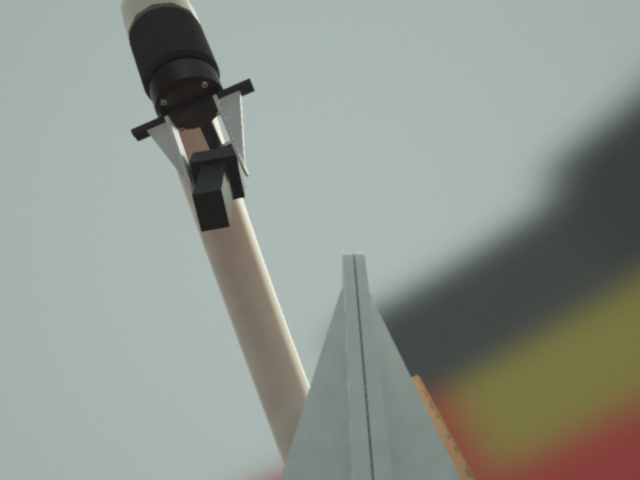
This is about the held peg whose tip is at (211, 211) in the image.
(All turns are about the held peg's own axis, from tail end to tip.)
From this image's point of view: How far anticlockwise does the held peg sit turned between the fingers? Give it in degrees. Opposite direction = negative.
-13
